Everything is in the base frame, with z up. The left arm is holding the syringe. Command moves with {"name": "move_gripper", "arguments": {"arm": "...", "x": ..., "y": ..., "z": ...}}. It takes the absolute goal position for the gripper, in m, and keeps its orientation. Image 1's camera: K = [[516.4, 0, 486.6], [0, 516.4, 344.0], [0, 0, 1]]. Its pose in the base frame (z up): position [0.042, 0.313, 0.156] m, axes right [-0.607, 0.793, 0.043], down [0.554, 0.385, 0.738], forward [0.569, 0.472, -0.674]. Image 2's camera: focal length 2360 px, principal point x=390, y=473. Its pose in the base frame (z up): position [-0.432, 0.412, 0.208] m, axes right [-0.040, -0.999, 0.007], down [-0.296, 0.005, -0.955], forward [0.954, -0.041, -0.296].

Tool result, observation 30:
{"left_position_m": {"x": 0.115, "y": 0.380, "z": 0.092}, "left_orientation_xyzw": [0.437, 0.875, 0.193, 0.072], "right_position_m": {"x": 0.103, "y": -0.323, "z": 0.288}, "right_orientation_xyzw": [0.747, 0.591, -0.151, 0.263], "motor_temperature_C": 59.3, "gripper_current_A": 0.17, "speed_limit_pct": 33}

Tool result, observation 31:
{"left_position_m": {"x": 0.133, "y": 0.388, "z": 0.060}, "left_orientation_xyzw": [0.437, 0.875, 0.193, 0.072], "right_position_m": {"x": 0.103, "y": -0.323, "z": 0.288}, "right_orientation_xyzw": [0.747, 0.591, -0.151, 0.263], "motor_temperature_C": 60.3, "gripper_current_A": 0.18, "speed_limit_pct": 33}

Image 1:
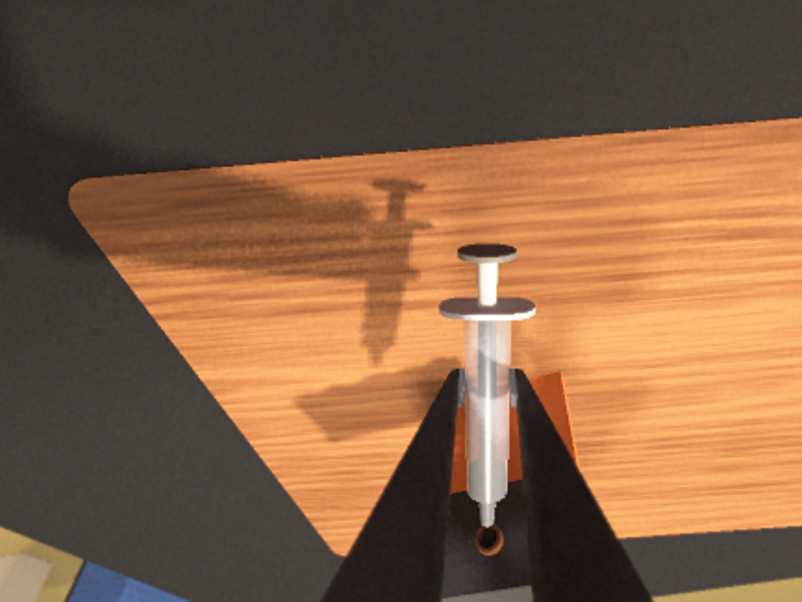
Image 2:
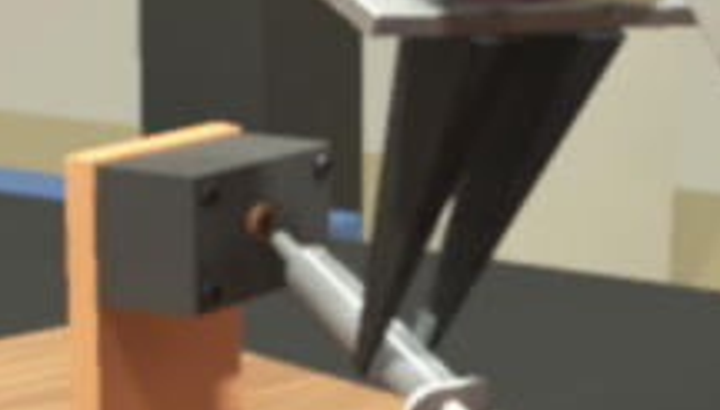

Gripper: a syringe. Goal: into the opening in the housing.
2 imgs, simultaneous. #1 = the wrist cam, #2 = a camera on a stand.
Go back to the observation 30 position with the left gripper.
{"name": "move_gripper", "arguments": {"arm": "left", "x": 0.115, "y": 0.380, "z": 0.092}}

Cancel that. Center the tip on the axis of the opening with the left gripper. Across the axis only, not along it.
{"name": "move_gripper", "arguments": {"arm": "left", "x": 0.134, "y": 0.387, "z": 0.063}}

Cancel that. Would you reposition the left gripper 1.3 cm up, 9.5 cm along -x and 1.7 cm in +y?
{"name": "move_gripper", "arguments": {"arm": "left", "x": 0.038, "y": 0.405, "z": 0.073}}
